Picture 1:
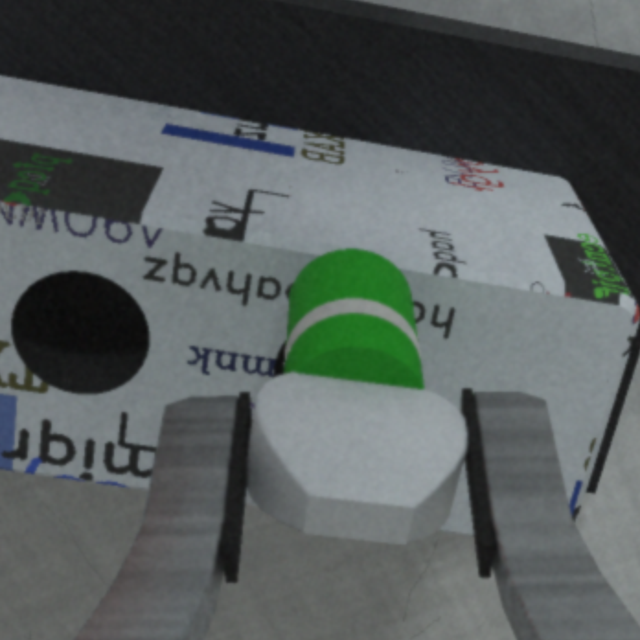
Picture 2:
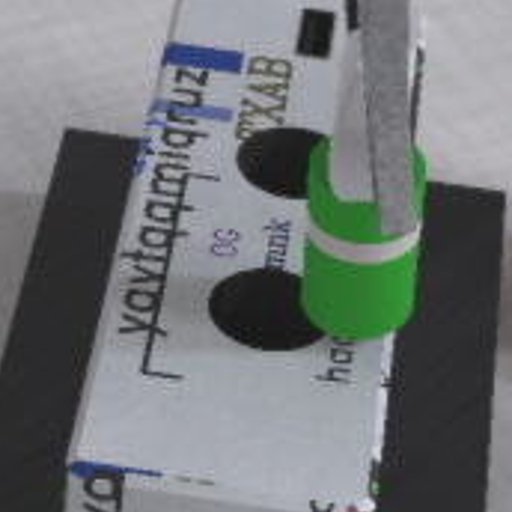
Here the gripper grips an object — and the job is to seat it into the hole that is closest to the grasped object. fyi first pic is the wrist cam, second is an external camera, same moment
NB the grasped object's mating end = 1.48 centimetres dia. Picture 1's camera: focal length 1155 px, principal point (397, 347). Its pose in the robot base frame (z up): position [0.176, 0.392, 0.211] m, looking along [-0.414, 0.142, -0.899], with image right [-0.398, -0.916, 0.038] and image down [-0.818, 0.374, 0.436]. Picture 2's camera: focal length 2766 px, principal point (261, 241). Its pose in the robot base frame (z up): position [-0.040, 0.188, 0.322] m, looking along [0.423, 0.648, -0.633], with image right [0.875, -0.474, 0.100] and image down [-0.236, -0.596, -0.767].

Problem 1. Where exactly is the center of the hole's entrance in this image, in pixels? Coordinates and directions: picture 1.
(340, 375)

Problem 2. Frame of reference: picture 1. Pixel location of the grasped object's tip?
(350, 301)

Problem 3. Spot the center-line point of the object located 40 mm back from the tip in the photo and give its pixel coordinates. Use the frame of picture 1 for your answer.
(358, 505)

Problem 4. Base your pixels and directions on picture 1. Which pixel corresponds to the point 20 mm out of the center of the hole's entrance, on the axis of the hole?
(339, 457)

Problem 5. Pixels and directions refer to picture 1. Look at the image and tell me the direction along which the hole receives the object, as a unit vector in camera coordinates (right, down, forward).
[-0.04, -0.44, 0.90]

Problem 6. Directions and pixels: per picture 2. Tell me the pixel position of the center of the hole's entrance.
(270, 309)

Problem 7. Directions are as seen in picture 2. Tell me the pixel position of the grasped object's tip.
(356, 304)

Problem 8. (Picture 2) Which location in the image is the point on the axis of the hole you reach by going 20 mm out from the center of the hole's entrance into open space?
(286, 192)

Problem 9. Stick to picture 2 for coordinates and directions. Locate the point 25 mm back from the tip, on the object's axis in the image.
(368, 158)

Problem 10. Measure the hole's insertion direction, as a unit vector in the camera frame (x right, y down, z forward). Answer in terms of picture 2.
[-0.10, 0.77, 0.63]

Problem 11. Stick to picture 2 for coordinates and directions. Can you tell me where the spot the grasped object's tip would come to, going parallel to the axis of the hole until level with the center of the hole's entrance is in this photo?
(354, 318)

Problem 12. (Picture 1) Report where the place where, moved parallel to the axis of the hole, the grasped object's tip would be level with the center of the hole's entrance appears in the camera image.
(350, 293)

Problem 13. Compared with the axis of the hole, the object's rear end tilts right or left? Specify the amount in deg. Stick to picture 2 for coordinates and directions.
Left, 3°

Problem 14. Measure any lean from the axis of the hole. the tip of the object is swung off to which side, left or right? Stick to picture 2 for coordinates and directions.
right

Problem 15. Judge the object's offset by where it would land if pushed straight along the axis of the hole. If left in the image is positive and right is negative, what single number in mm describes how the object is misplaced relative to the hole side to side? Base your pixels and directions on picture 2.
-11 mm

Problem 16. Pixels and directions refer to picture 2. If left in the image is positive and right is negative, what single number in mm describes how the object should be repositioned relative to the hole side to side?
+11 mm

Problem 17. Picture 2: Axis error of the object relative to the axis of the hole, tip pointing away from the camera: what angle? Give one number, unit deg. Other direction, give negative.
1

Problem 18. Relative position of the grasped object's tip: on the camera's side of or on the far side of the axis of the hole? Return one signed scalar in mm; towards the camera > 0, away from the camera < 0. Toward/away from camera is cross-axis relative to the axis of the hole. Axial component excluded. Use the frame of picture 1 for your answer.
11

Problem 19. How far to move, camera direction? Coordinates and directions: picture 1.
11 mm away from the camera.
